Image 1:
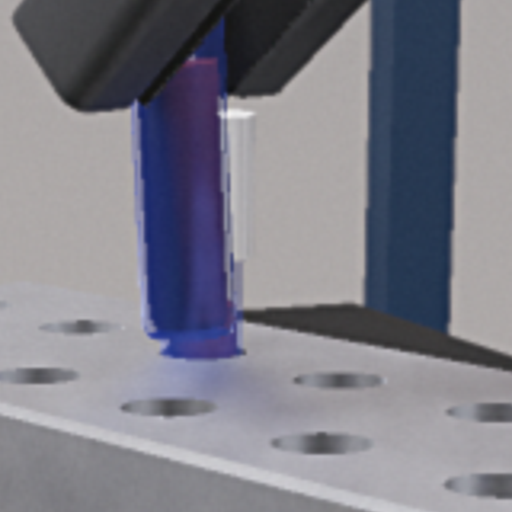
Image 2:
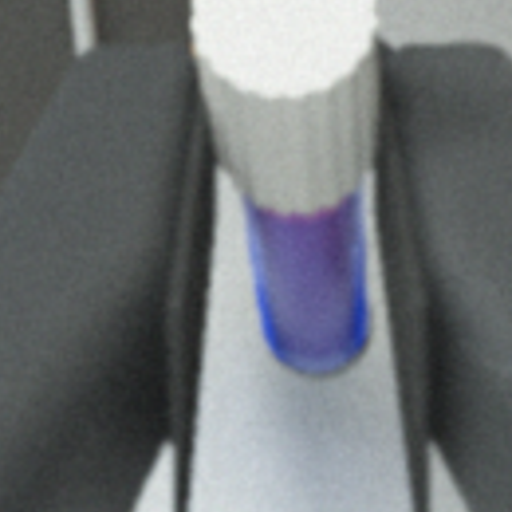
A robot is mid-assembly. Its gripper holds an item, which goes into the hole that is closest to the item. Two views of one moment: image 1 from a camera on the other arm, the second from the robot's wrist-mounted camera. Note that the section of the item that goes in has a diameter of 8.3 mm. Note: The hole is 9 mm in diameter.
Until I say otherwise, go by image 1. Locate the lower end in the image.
(189, 333)
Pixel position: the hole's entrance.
(169, 407)
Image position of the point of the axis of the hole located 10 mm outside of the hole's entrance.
(169, 296)
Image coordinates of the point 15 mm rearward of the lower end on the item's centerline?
(181, 162)
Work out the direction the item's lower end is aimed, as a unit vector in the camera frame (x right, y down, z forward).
[0.06, 0.94, 0.34]
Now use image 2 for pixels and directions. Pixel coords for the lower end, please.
(314, 318)
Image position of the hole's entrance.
(317, 318)
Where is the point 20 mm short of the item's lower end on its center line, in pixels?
(302, 192)
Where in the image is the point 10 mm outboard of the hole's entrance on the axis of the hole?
(317, 266)
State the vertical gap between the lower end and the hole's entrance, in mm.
7.0
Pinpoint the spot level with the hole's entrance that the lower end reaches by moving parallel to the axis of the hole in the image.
(314, 353)
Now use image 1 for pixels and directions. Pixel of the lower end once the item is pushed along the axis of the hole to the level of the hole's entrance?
(189, 411)
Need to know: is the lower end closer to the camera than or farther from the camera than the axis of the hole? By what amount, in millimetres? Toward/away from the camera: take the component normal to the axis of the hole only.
1.9 mm closer
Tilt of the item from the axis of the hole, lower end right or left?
Right
